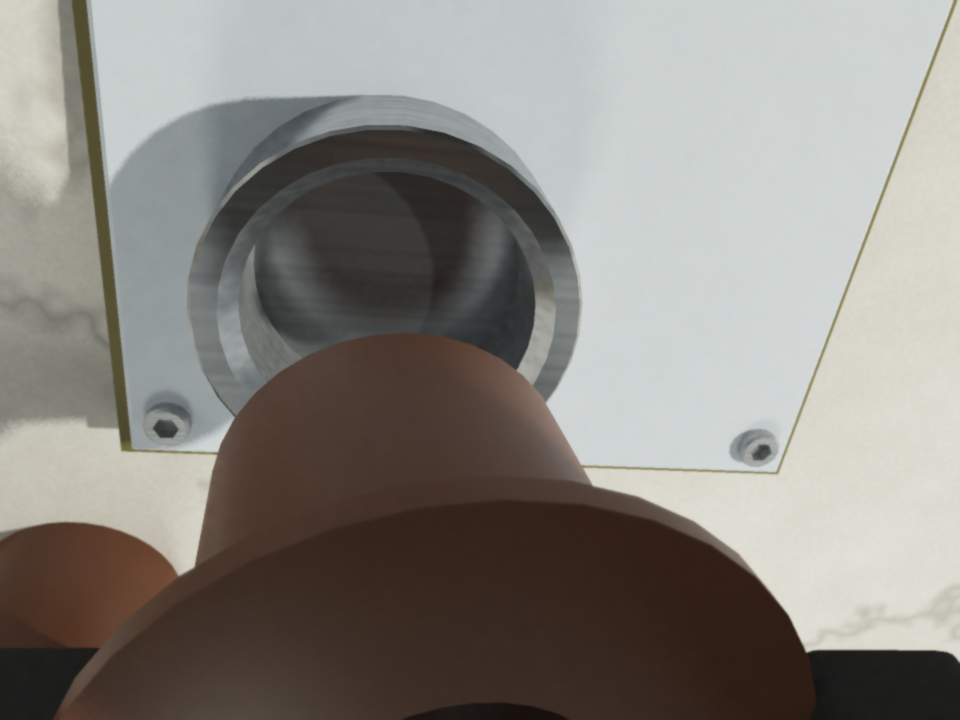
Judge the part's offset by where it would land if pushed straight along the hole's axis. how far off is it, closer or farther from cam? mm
farther, 7 mm

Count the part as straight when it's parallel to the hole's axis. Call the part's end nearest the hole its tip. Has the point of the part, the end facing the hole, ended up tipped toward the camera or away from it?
Away from it

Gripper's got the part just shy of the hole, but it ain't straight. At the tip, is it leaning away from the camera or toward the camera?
Away

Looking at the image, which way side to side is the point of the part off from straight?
Left
